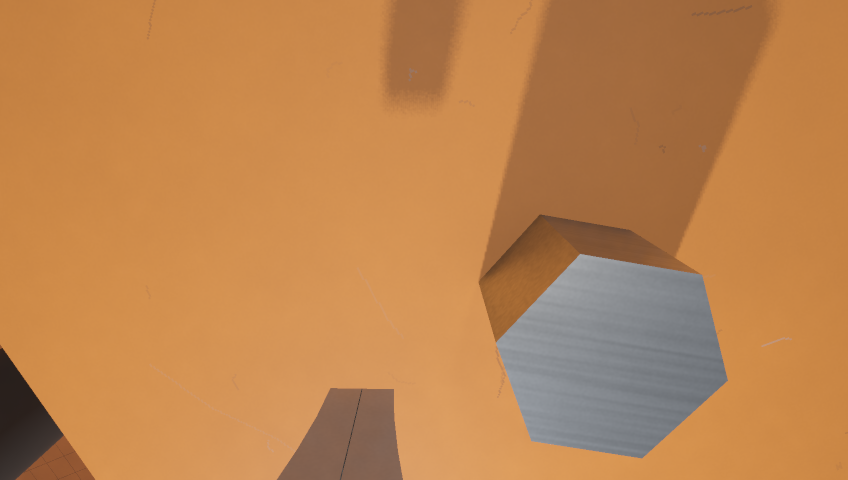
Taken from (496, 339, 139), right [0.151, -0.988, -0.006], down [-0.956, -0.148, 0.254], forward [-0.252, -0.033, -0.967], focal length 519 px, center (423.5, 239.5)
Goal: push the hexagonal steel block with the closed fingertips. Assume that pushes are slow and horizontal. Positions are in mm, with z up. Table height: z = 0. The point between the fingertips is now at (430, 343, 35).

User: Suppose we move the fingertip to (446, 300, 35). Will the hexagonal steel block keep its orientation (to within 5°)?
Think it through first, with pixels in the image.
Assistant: The push goes from (362, 399) to (564, 362).
In the image, it goes mostly right.
The center of mass is at (586, 324). Projected to the push's height, it's at (606, 352).
The push's line passes through the center of mass.
Pushing right, through the center of mass, slides it with almost no turn.
Answer: Yes

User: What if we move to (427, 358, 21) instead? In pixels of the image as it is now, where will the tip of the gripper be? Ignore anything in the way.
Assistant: (312, 371)

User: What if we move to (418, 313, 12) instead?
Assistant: (476, 408)

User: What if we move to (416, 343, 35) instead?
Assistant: (355, 452)

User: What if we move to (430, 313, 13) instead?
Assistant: (484, 370)
